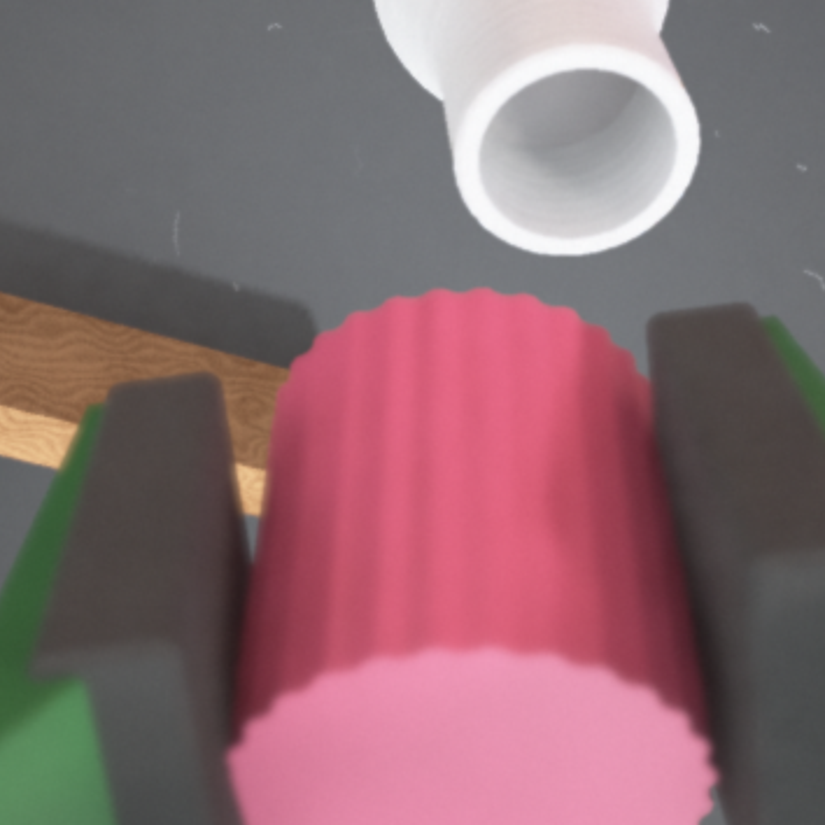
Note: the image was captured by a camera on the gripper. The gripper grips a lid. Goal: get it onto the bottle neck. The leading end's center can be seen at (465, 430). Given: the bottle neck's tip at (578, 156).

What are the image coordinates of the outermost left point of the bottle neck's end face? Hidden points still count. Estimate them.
(462, 182)

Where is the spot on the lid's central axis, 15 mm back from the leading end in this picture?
(467, 628)

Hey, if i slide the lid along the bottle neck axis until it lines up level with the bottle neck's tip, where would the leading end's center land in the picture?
(432, 196)

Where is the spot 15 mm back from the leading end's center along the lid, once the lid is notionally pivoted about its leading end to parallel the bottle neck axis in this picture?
(490, 611)

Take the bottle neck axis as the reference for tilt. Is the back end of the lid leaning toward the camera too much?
No

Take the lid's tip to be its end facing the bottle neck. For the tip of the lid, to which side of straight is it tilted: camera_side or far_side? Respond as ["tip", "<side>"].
["tip", "camera_side"]

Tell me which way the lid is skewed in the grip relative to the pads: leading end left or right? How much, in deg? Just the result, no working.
6° right

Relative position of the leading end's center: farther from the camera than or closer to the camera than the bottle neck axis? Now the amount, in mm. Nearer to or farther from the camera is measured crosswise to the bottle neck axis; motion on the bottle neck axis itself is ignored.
0.7 mm farther

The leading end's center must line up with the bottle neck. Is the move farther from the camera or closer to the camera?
Closer

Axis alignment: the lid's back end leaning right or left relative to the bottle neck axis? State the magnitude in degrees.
6° left
